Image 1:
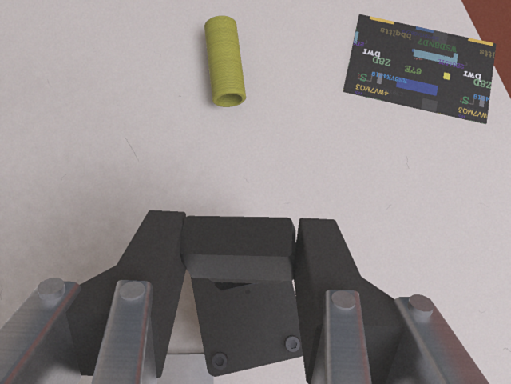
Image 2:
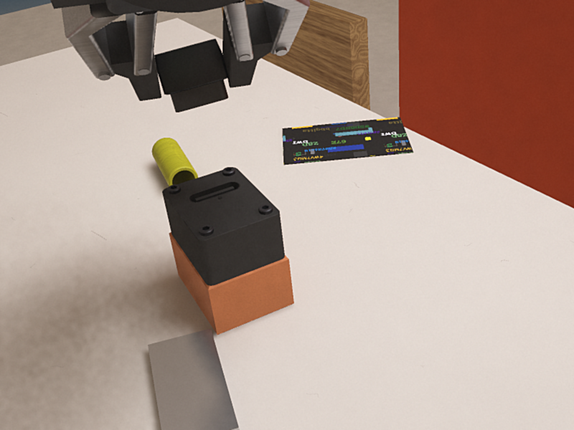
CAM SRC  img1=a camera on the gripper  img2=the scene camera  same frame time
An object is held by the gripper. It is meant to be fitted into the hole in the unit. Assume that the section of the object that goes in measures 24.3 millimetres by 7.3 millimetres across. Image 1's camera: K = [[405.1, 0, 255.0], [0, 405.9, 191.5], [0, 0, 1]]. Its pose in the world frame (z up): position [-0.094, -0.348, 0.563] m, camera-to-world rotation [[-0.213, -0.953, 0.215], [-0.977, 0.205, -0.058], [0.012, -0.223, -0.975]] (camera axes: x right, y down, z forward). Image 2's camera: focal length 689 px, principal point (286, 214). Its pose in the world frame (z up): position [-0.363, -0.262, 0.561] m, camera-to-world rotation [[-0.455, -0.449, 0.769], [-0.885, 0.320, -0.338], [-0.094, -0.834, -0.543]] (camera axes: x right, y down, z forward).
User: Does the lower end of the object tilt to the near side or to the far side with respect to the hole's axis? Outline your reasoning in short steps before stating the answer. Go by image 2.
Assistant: If it were straight, the object would be seen about 67° from end-on
It's seen about 84° from end-on
Its top leans 84 - 67 = 17° to the far side, so its lower end points to the near side
=> near side

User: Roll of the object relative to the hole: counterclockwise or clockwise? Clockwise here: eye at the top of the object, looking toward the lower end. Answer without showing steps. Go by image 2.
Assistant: clockwise

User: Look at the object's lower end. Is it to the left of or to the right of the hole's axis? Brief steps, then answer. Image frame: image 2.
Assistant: Lower end at (202, 105), hole at (214, 191)
Gap along the axis ≈ 44.7 mm
Pushed straight in, it lands at (217, 191)
Its miss has a component of 2.8 px right
Scale that way ≈ 2.1 px/mm
Offset = 2.8 / 2.1 = 1.3 mm
=> right

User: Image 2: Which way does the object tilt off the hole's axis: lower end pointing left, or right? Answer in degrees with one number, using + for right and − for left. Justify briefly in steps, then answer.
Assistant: Lower end at (202, 105)
20 mm back along its center line: (189, 60)
If it were straight, that would be at (194, 62)
The difference has a component of 5.2 px left
At about 2.33 px/mm, that's 5.2 / 2.33 = 2.2 mm
Its top leans asin(2.2 / 20) = 6° that way, so its lower end points right
=> 6
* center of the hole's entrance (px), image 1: (244, 274)
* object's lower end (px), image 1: (246, 271)
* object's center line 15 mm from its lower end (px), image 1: (241, 252)
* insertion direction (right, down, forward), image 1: [-0.01, 0.22, 0.97]
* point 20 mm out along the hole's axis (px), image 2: (208, 155)
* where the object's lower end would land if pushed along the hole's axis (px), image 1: (247, 274)
